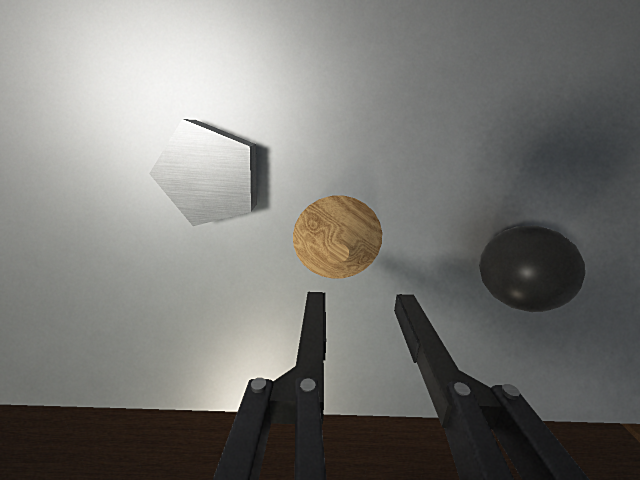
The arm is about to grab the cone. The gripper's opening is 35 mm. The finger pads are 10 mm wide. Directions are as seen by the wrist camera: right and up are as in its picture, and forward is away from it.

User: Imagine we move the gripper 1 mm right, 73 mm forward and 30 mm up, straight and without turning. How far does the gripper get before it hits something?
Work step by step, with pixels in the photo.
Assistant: Path of the gripper's tip: [360, 301] to [347, 241]
Height above the table: 84 mm to 5 mm
After 63 mm, a finger hits the cone at [323, 249].
Answer: About 63 mm

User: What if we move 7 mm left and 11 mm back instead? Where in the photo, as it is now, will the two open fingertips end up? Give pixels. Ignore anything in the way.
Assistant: [310, 305] and [386, 307]

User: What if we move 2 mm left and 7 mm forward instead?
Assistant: [321, 298] and [388, 299]
